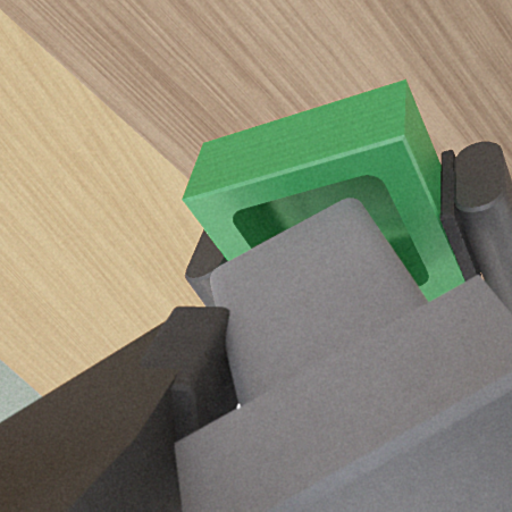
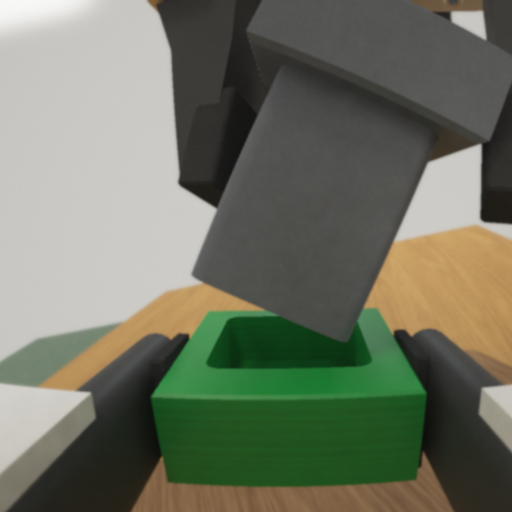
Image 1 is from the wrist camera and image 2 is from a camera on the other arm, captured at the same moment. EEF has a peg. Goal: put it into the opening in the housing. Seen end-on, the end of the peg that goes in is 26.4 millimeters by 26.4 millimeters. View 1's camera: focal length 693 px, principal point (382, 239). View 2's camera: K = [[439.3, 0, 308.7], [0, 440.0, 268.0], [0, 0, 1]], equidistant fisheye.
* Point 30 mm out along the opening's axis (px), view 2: (286, 170)
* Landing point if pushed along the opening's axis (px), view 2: (275, 339)
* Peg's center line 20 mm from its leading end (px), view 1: (352, 370)
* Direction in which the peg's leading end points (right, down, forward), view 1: [-0.33, -0.49, 0.80]
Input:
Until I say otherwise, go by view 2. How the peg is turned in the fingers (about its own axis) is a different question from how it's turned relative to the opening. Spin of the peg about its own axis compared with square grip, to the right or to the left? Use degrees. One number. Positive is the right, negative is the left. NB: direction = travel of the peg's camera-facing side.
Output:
22
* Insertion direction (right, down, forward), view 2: [0.02, 0.98, 0.20]
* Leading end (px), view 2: (274, 294)
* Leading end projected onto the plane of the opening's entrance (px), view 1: (321, 255)
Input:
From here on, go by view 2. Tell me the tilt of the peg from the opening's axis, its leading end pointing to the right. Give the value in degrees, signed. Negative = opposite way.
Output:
-25
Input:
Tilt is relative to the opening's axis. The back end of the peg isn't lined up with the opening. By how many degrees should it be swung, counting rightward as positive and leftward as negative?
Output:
-25°
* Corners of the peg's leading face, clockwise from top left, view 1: (203, 274), (356, 192), (412, 306), (280, 380)
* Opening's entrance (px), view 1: (333, 249)
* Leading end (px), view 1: (316, 292)
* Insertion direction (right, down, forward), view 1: [0.04, -0.70, 0.72]
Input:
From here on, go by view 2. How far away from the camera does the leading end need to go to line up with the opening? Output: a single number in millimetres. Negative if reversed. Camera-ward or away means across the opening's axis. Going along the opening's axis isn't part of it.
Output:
0
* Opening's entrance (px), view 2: (290, 338)
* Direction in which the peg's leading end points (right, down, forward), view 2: [-0.40, 0.91, 0.12]
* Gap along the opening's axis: 9 mm
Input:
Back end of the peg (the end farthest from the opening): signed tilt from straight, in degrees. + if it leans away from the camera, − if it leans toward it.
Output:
2°
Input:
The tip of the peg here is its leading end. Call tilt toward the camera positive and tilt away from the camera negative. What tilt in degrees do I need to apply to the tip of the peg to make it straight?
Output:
-2°
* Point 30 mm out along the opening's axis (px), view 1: (314, 400)
